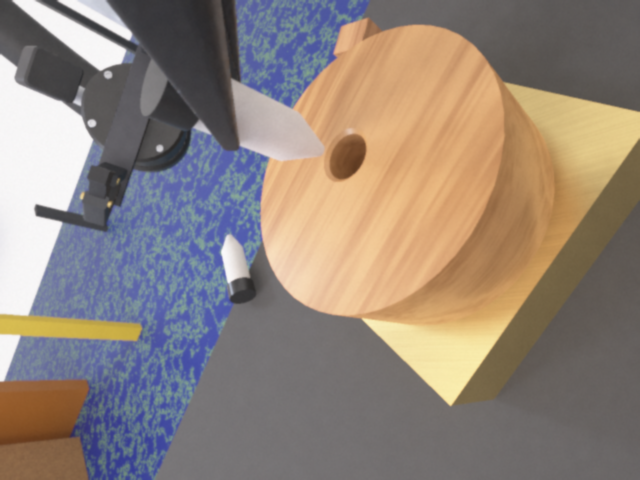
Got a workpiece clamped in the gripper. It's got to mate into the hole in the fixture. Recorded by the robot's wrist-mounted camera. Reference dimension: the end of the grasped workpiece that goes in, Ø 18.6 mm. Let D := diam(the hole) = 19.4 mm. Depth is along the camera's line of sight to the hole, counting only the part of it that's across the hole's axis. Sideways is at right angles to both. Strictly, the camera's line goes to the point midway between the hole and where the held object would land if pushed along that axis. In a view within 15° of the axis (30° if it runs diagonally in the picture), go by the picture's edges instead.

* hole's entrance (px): (344, 155)
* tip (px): (320, 150)
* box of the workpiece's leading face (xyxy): [316, 145, 324, 156]
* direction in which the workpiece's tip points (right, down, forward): [0.73, 0.17, 0.67]
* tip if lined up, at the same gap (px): (330, 147)
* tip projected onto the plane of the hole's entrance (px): (334, 158)
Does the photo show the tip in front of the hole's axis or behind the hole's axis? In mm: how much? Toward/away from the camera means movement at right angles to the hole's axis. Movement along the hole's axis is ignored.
behind, 5 mm
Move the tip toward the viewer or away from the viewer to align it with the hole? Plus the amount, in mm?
toward, 5 mm
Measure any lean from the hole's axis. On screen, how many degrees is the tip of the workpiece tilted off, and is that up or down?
4°, up
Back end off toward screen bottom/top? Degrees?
Toward screen bottom, 4°
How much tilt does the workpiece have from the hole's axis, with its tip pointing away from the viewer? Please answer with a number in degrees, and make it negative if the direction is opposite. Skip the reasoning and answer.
-1
